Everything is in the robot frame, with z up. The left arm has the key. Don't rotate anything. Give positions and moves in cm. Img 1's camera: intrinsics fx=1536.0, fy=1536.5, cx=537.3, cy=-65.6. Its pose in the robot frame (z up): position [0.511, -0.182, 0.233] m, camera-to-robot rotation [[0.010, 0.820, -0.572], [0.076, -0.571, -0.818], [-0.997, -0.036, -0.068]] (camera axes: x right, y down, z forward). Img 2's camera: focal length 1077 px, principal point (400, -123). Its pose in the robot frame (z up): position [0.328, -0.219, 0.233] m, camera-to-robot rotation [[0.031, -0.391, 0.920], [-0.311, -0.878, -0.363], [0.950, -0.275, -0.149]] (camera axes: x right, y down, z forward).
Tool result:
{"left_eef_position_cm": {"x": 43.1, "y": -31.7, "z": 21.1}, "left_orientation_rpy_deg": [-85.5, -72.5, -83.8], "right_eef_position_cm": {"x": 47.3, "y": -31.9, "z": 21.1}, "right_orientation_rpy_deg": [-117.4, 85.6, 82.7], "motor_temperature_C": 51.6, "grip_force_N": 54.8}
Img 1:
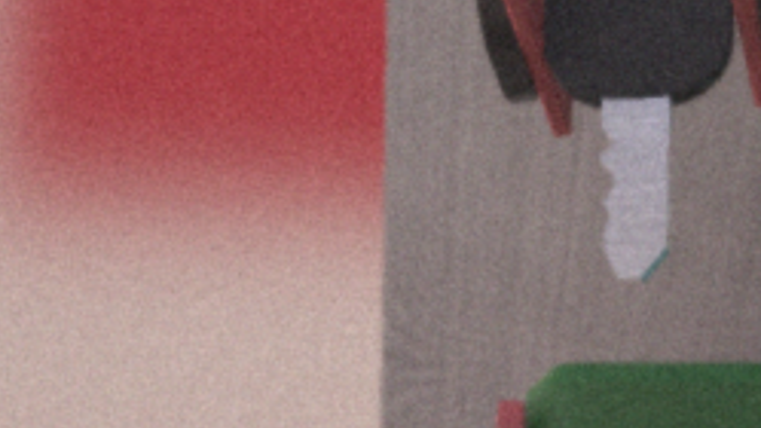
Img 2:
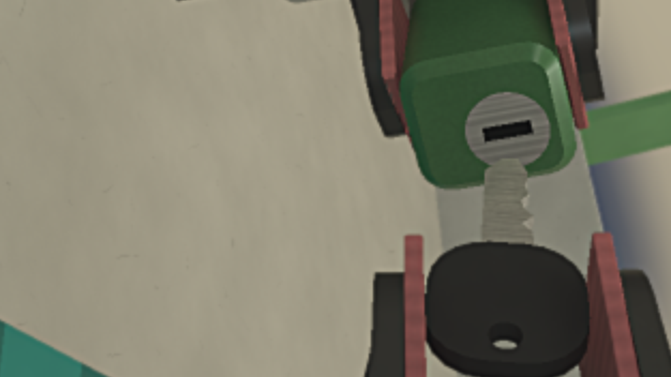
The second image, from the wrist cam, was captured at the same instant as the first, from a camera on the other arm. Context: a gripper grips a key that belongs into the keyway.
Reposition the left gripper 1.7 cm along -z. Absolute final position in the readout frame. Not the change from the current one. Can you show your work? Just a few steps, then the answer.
Now at {"x": 43.1, "y": -31.7, "z": 21.1}
Move by {"x": 0.0, "y": 0.0, "z": -1.7}
x: 43.1 + 0.0 = 43.1
y: -31.7 + 0.0 = -31.7
z: 21.1 - 1.7 = 19.4
So: {"x": 43.1, "y": -31.7, "z": 19.4}
